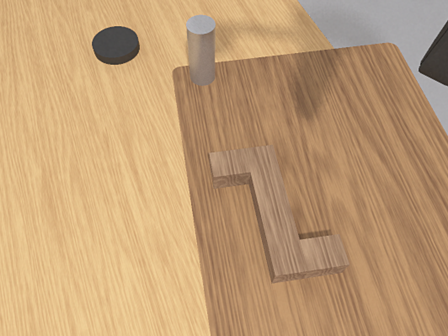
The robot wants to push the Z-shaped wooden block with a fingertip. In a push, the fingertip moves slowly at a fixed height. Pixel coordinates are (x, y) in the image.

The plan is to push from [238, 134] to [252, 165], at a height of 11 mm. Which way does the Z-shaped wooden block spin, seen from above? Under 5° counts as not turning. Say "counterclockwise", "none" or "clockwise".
none
